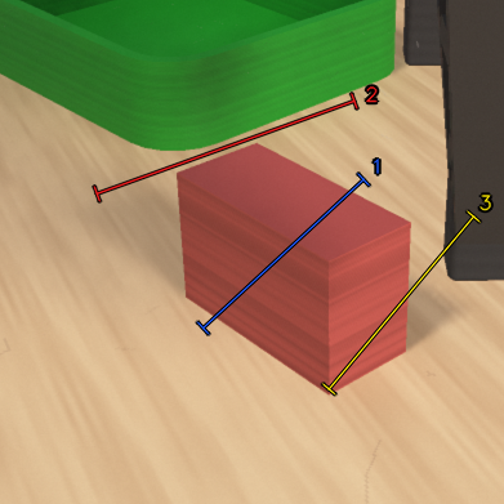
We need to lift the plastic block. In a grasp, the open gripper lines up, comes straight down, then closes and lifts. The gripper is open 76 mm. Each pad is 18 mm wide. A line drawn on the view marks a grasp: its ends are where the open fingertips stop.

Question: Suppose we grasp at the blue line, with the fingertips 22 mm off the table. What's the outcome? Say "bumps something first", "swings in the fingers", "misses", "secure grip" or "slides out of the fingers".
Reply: secure grip
